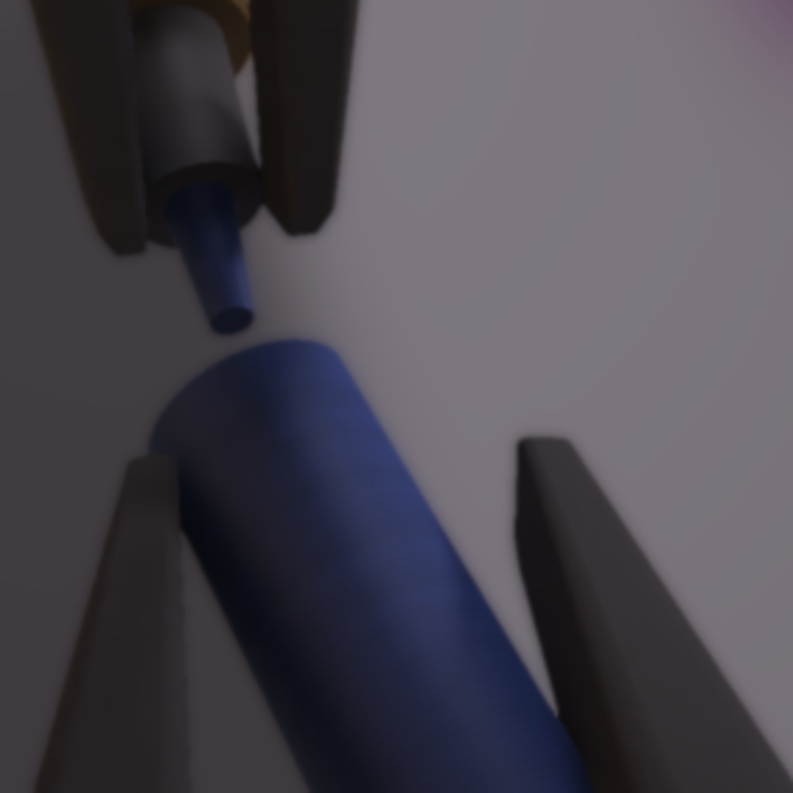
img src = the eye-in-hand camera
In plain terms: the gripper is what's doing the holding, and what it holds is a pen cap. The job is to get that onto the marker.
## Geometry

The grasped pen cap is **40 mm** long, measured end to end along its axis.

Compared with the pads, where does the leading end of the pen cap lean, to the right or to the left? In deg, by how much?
Left, 21 deg
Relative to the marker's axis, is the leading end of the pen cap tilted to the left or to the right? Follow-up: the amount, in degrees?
Left, 11 deg
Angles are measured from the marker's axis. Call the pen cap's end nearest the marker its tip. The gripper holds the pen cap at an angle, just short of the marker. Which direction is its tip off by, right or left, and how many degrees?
Left, 11 degrees
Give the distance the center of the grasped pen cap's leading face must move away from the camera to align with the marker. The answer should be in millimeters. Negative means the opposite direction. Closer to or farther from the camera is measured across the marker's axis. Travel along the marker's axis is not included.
-4.8
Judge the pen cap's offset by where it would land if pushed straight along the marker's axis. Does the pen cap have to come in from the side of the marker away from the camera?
Yes
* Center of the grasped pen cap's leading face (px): (246, 411)
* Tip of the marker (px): (232, 321)
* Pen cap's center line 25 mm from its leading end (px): (419, 730)
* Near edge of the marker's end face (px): (228, 308)
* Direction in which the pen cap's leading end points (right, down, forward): [-0.39, -0.61, 0.69]
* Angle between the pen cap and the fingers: 28 deg
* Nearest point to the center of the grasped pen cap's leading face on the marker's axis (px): (246, 370)
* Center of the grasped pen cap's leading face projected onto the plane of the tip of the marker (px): (232, 362)
